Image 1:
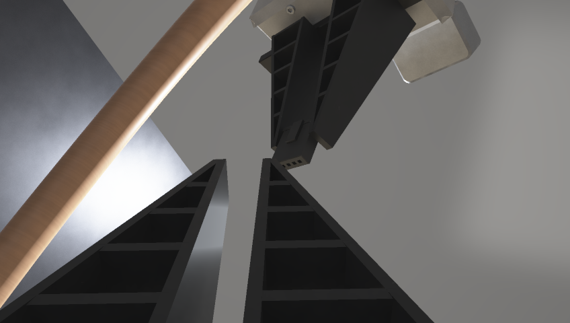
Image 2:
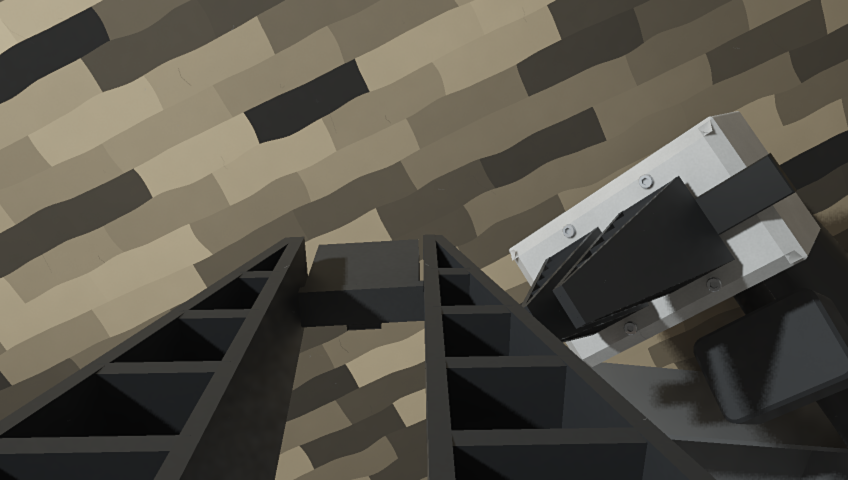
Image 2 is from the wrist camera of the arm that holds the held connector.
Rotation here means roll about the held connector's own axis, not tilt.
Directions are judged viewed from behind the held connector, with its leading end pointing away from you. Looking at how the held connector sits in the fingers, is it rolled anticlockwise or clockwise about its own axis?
anticlockwise
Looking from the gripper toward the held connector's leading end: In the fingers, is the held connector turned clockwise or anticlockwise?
anticlockwise
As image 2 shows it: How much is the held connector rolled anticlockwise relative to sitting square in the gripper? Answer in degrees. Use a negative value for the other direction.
+2.4
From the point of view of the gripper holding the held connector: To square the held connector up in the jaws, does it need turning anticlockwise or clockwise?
clockwise
